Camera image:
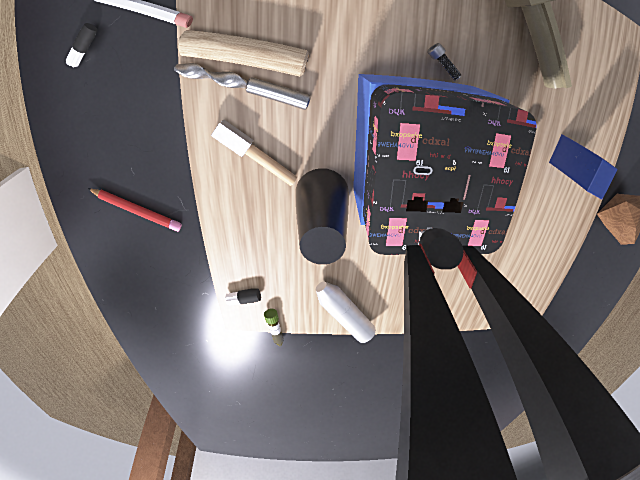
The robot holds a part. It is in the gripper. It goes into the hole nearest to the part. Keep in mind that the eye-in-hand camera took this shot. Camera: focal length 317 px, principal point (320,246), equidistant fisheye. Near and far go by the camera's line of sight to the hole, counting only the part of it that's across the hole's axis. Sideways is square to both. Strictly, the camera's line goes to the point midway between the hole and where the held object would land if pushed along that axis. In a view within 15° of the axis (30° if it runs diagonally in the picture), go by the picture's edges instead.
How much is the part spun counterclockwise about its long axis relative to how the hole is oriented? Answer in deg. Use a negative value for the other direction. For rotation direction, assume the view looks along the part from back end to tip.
0

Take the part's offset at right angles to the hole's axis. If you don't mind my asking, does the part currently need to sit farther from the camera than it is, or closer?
closer

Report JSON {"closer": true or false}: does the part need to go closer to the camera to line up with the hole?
{"closer": true}

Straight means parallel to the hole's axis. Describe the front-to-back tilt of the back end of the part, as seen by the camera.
Leaning toward the camera

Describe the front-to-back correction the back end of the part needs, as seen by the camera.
Leaning away from the camera

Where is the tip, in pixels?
(430,239)

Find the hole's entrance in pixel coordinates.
(417,206)

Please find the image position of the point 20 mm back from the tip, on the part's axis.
(437,245)

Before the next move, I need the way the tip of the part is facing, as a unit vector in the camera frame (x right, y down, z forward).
[0.19, -0.16, 0.97]

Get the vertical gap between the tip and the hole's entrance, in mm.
28.7

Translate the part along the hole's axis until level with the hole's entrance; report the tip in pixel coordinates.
(416,209)
